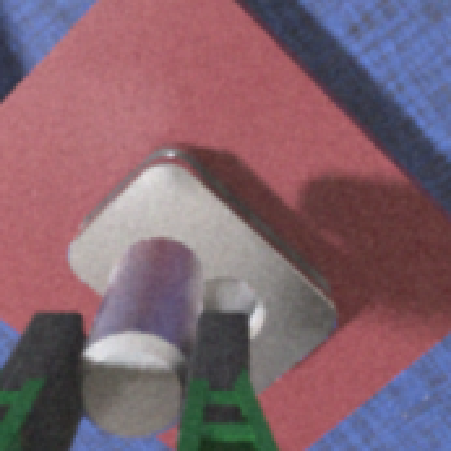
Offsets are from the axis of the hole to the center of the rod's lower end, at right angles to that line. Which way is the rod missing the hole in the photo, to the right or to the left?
It's missing it to the left.

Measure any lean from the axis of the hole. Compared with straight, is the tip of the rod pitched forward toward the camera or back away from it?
The tip is pitched back away from the camera.

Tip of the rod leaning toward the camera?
No

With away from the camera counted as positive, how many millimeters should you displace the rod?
32 mm

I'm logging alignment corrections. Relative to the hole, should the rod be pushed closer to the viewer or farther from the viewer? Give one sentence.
It should be pushed farther from the viewer.

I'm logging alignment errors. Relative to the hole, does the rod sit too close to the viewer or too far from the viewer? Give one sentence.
It sits too close to the viewer.
